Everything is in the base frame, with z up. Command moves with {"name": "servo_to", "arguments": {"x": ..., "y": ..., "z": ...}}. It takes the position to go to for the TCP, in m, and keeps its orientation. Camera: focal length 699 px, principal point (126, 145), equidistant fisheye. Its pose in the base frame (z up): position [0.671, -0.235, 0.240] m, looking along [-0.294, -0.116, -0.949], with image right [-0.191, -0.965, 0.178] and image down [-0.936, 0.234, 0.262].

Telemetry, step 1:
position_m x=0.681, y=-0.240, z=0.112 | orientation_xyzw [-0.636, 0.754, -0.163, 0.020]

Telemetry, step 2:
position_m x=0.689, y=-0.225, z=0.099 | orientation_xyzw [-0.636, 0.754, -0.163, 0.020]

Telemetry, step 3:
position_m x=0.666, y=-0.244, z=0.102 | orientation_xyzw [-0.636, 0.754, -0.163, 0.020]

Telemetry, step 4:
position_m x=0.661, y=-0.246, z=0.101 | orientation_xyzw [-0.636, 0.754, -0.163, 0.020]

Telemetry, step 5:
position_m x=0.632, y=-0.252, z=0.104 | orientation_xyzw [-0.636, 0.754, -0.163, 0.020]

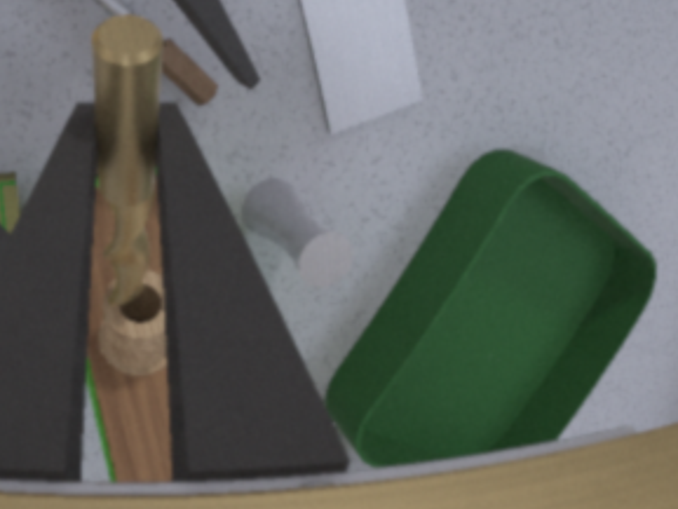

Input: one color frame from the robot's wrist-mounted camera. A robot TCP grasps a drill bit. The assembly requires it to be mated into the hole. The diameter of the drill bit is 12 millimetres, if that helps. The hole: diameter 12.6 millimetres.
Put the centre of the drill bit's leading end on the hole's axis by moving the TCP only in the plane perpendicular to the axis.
{"name": "servo_to", "arguments": {"x": 0.630, "y": -0.255, "z": 0.107}}
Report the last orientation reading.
[-0.636, 0.754, -0.163, 0.020]
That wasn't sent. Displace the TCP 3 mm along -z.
{"name": "servo_to", "arguments": {"x": 0.632, "y": -0.252, "z": 0.101}}
